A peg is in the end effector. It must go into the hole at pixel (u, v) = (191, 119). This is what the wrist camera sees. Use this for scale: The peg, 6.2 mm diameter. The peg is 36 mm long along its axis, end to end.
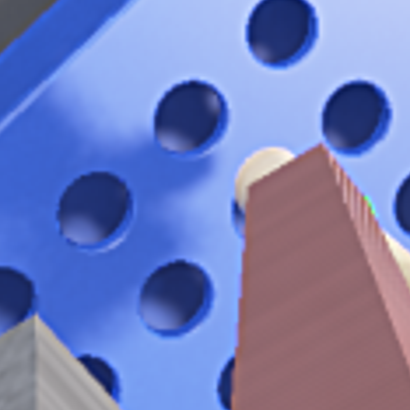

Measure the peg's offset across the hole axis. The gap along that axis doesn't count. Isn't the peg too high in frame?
No
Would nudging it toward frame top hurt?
No
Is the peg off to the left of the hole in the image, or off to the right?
It's off to the right.
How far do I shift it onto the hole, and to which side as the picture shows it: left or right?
3.8 mm to the left
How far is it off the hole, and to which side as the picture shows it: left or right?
3.8 mm to the right
